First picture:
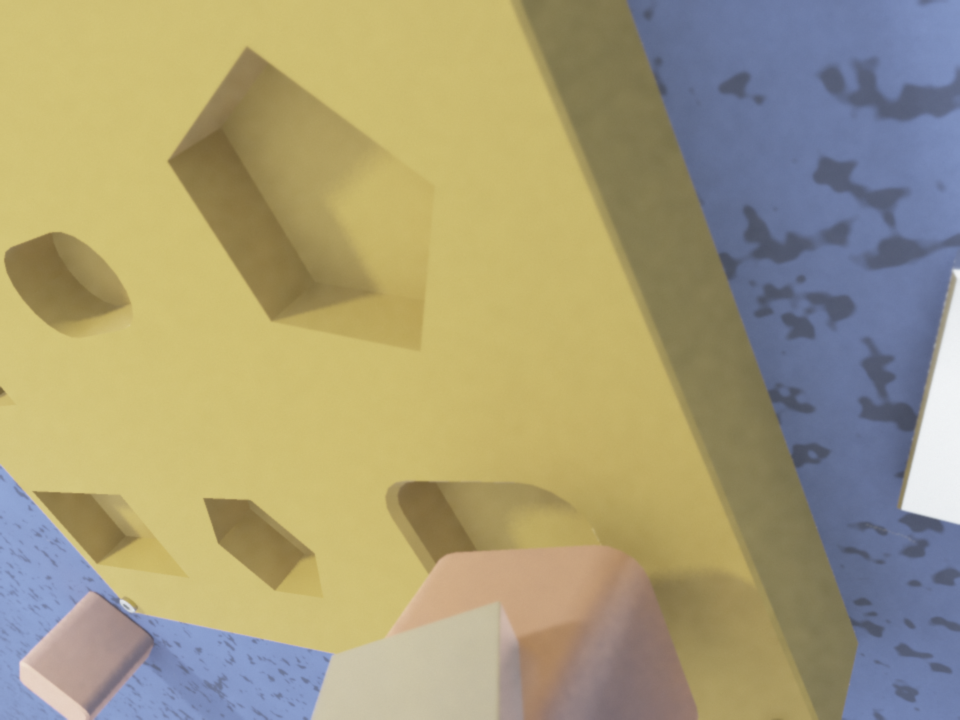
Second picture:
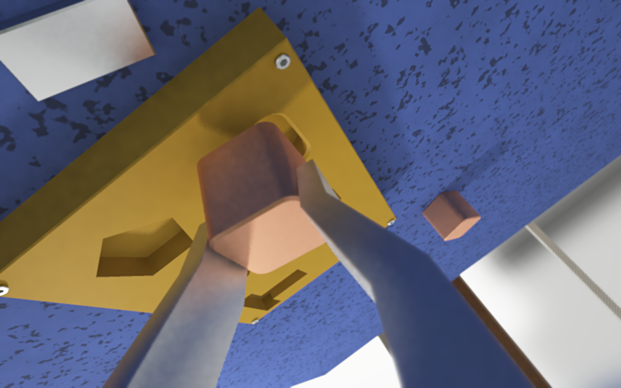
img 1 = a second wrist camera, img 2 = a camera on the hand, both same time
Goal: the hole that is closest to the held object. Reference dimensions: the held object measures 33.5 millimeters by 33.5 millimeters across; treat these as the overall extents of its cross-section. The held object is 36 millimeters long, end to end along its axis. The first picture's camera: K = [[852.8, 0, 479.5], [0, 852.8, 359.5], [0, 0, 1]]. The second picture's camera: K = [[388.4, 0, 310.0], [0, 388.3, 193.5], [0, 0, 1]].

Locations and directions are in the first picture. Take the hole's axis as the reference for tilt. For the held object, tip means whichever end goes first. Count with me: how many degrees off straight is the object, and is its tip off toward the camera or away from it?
12.7 degrees, away from the camera.

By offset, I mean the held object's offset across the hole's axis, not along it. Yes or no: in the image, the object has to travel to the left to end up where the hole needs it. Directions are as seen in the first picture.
Yes

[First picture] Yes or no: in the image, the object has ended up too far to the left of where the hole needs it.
No

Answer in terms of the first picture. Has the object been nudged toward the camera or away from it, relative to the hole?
Toward it

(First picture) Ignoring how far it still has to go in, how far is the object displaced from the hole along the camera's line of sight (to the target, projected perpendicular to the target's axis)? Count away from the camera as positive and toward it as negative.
-11 mm
